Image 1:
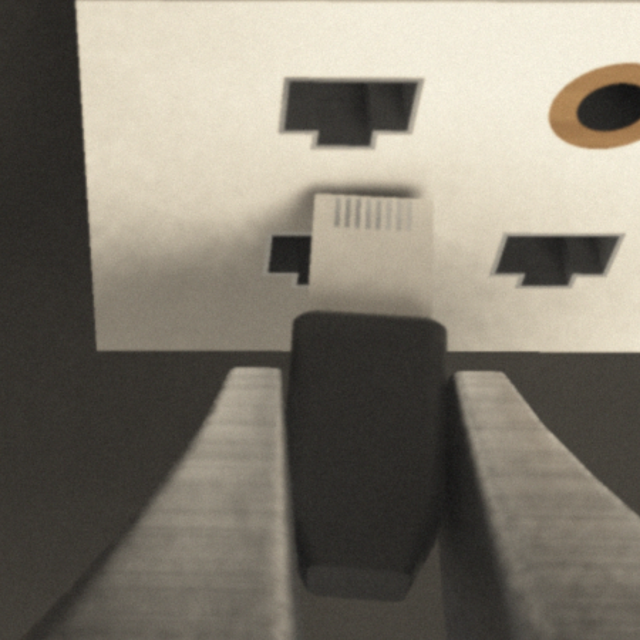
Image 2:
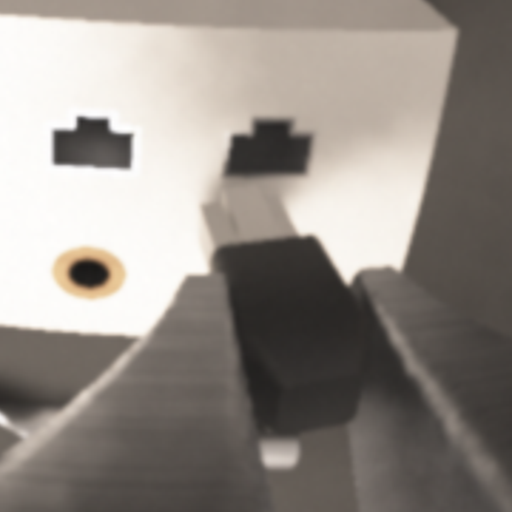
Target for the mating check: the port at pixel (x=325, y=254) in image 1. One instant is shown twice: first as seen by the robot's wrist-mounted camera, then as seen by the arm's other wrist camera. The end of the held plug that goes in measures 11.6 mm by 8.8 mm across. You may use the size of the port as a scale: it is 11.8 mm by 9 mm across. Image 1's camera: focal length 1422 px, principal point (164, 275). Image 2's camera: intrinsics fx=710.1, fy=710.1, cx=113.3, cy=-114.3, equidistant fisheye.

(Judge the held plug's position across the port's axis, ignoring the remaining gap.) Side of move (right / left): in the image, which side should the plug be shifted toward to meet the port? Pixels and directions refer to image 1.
Left
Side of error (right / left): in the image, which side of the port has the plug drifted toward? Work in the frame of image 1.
Right
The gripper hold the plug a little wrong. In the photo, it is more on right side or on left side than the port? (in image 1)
Right side
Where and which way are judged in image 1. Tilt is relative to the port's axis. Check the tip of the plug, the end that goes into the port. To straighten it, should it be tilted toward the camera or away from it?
Away from it
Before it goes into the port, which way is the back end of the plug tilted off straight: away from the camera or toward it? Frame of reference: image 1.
The back end is tilted 4° away from the camera.
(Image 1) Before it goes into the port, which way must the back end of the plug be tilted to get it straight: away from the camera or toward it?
The back end must be tilted 4° toward the camera.
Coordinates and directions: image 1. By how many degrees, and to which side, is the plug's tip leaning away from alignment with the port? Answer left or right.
7 degrees, right
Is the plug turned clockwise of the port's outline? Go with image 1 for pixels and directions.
No.
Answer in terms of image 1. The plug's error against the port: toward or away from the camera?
Toward
